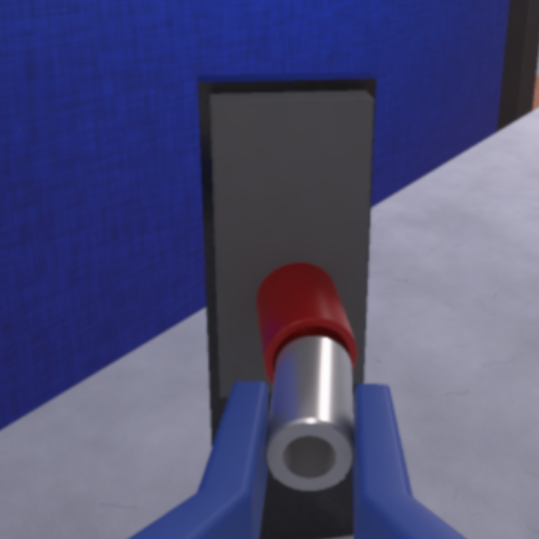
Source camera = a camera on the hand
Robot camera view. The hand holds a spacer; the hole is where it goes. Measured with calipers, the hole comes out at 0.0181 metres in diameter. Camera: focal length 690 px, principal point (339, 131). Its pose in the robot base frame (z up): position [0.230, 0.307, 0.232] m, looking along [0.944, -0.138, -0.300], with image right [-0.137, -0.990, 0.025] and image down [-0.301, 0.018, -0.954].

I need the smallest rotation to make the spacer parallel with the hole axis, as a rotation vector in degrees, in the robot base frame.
[0, 1, 10]
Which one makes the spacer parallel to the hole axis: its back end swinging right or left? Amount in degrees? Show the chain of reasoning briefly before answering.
Tip at (313, 369)
20 mm back along its center line: (310, 433)
If it were straight, that would be at (328, 430)
The difference has a component of 17.9 px left
At about 5.03 px/mm, that's 17.9 / 5.03 = 3.6 mm
Its back end leans asin(3.6 / 20) = 10° that way, so its tip points right
Final answer: 10° right
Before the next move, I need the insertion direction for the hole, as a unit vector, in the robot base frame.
[1.00, 0.05, 0.00]
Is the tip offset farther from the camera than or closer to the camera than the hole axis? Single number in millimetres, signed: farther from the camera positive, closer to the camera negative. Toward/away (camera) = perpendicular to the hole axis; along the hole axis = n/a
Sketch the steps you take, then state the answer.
Tip at (313, 369), hole at (311, 359)
Gap along the axis ≈ 3.2 mm
Pushed straight in, it lands at (311, 360)
Its miss has a component of 0.6 px farther from the camera
Scale that way ≈ 3.61 px/mm
Offset = 0.6 / 3.61 = 0.2 mm
Final answer: 0.2
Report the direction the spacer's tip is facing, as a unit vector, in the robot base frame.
[0.99, -0.13, 0.02]
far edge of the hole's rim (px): (319, 390)
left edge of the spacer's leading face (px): (276, 375)
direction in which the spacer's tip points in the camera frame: [-0.01, -0.31, 0.95]
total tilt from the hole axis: 10°
